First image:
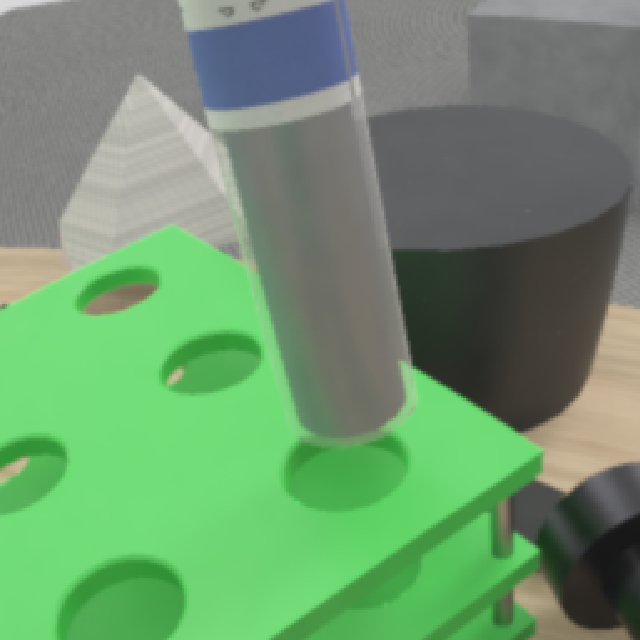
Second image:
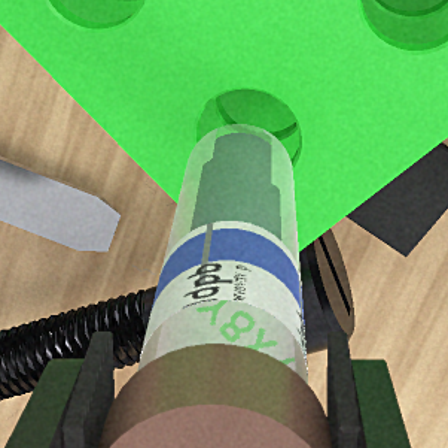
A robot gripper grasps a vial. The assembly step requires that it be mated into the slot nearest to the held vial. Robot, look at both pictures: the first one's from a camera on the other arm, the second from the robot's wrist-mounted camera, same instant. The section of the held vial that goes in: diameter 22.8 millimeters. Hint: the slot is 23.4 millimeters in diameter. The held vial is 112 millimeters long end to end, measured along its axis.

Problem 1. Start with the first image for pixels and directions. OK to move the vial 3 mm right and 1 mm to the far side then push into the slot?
No. That move goes the wrong way. Swing the vial's back end 4° right and 7° to the near side, pivoting on its tip. Shift the vial 3 mm left and 1 mm to the far side. Then slide it straight in.
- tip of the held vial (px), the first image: (353, 413)
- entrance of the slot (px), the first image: (345, 463)
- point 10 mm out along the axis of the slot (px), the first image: (338, 422)
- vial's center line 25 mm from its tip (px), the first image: (324, 285)
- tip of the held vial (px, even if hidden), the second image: (239, 173)
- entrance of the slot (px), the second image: (247, 139)
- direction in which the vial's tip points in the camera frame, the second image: [0.00, -0.23, 0.97]
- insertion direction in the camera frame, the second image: [0.11, -0.31, 0.94]
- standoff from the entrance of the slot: 12 mm
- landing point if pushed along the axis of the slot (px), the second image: (246, 151)
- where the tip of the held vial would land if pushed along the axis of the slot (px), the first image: (361, 463)
